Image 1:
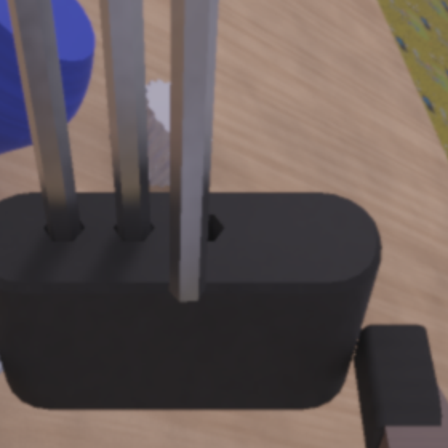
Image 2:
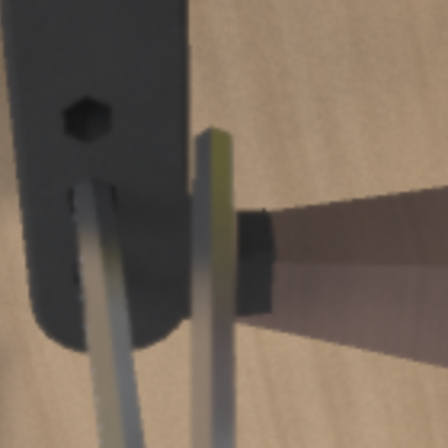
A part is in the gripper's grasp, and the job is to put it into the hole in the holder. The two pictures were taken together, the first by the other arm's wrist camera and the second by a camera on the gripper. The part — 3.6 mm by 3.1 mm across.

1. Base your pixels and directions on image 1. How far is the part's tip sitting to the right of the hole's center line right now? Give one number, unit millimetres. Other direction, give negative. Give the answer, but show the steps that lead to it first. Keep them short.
Leading end at (187, 291), hole at (203, 227)
Gap along the axis ≈ 1.6 mm
Pushed straight in, it lands at (186, 301)
Its miss has a component of 14.8 px to the left
Scale that way ≈ 9.53 px/mm
Offset = 14.8 / 9.53 = 1.6 mm
=> -1.6
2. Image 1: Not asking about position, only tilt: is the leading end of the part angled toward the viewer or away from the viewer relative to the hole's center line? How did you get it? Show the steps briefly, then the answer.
If it were straight, the part would be seen about 38° from end-on
It's seen about 45° from end-on
Its tail end leans 45 - 38 = 7° away from the viewer, so its leading end points toward the viewer
=> Toward
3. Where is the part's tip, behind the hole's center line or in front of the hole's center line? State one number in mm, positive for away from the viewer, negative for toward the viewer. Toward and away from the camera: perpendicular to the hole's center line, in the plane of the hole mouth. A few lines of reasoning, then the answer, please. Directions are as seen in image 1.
Image 1: leading end at (187, 291), hole at (203, 227)
Image 2: leading end at (213, 143), hole at (87, 120)
Let g be the gap along the axis, d the offset away from image 1's camera, and s the offset to the right in image 1
s ≈ -1.6 mm
In image 1 it looks -6.4 mm out along the axis: 0.67 g + 0.74 d + 0.01 s = -6.4
In image 2 it looks 9.9 mm across the axis (right is positive): -1.0 d + 0.09 s = 9.9
Solving: g = 1.6 mm, d = -10.0 mm
=> -10.0
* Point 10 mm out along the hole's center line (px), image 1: (206, 158)
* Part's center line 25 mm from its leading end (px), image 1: (192, 67)
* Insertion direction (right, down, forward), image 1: [0.00, 0.55, 0.84]
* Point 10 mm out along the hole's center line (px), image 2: (97, 199)
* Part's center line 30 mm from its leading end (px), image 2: (213, 400)
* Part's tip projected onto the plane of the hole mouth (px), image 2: (211, 131)
